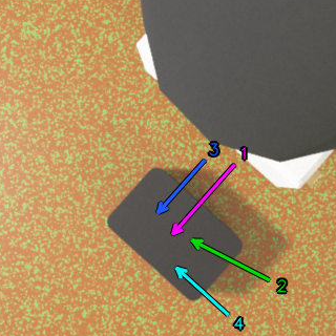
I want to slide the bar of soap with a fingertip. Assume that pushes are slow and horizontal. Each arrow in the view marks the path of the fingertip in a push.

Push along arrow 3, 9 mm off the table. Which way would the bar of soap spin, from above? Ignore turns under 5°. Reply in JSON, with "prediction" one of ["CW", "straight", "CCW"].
{"prediction": "CCW"}
